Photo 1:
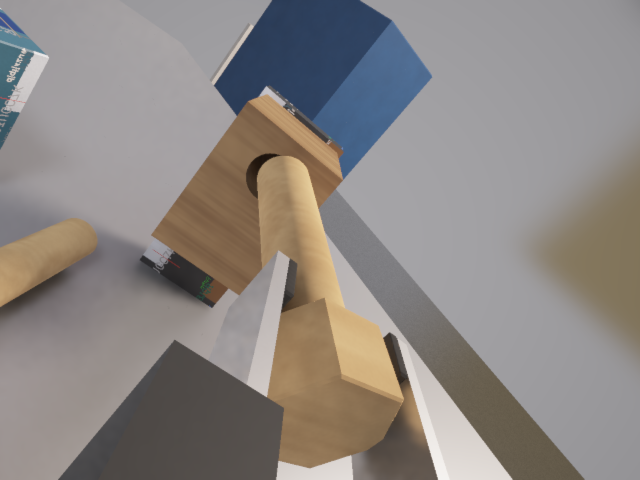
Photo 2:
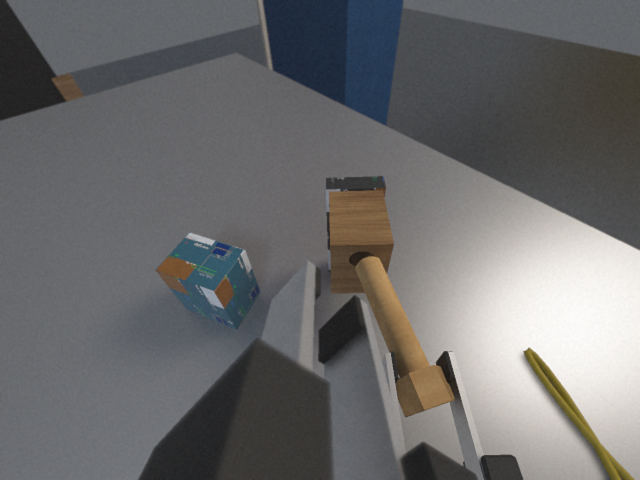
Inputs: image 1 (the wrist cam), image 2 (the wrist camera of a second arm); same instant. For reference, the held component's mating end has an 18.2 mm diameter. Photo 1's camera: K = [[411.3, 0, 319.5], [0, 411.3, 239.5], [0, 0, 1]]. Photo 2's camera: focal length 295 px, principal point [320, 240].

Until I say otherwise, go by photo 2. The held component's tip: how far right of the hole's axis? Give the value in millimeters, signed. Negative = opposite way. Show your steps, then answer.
Tip at [366, 262], hole at [361, 259]
Gap along the axis ≈ 6.2 mm
Pushed straight in, it lands at [365, 255]
Its miss has a component of 4.2 px right
Scale that way ≈ 1.4 px/mm
Offset = 4.2 / 1.4 = 3.0 mm
So: 3.0
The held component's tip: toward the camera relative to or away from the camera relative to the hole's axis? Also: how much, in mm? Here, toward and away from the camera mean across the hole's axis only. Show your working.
Photo 2: tip at [366, 262], hole at [361, 259]
Photo 1: tip at [282, 177], hole at [271, 178]
Let g be the gap along the axis, d the offset away from photo 2's camera, and s the offset to the right in photo 2
s ≈ 3.0 mm
In photo 2 it looks 2.4 mm out along the axis: 0.8 g + 0.59 d - 0.01 s = 2.4
In photo 1 it looks -2.4 mm out along the axis: 0.26 g + 0.96 d + 0.08 s = -2.4
Solving: g = 6.3 mm, d = -4.5 mm
So: toward, 4.5 mm
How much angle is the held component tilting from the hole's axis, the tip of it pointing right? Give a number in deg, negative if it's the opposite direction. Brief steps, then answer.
Tip at [366, 262]
50 mm back along its center line: [396, 330]
If it were straight, that would be at [375, 330]
The difference has a component of 22.0 px right
At about 1.7 px/mm, that's 22.0 / 1.7 = 12.9 mm
Its rear end leans asin(12.9 / 50) = 15° that way, so its tip points left
So: -15
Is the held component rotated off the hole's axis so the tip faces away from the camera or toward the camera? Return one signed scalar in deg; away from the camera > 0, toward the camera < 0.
-8
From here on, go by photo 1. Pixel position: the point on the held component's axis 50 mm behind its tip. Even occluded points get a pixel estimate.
[297, 268]
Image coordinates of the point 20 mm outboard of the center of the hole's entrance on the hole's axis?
[264, 193]
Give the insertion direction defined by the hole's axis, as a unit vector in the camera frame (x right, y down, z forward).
[0.00, -0.38, 0.93]
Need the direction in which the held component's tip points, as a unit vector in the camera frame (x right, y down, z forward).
[-0.15, -0.59, 0.79]
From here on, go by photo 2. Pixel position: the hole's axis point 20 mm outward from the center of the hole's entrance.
[364, 282]
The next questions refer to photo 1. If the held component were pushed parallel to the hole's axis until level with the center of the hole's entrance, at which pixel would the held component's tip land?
[284, 173]
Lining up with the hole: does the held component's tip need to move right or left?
left
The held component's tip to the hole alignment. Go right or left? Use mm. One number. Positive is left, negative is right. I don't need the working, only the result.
4.9
